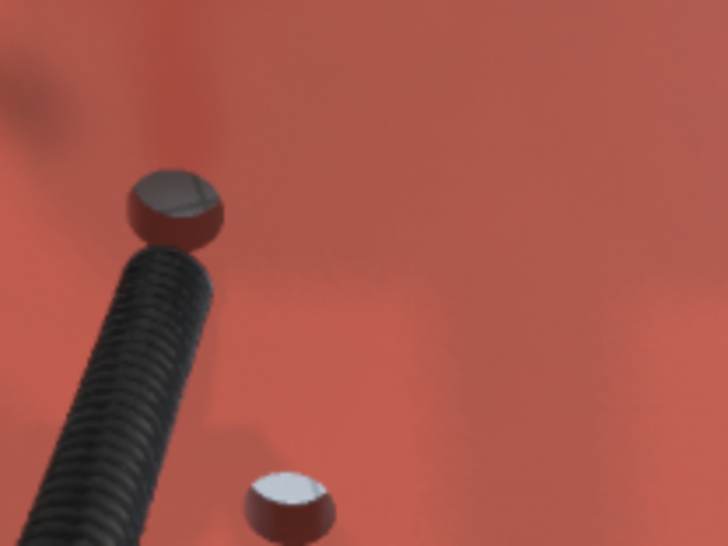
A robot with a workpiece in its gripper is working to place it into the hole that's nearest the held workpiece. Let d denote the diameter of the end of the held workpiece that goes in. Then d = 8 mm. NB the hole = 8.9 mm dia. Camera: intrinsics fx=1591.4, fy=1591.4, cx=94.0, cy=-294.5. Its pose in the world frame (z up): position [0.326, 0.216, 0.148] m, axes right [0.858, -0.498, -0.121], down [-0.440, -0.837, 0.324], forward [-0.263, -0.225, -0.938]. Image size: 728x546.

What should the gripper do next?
Tilt the workpiece's back end 8° to the right, pivoting on its tip. Then slide it straight in.
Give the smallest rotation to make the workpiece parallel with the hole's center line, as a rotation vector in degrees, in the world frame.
[4, 7, 0]
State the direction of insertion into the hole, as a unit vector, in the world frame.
[0.00, 0.00, -1.00]
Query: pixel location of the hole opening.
(174, 211)
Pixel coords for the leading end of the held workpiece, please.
(168, 281)
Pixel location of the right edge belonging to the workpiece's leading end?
(213, 292)
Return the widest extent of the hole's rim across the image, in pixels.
100
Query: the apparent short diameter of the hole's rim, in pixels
83
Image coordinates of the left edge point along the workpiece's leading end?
(124, 270)
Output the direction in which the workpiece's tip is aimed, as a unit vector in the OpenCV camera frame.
[0.26, -0.31, 0.91]
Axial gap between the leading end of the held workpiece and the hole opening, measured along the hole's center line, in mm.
9.6 mm
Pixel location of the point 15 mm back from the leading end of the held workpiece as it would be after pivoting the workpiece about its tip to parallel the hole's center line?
(153, 414)
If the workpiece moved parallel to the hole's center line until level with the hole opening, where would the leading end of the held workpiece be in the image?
(177, 210)
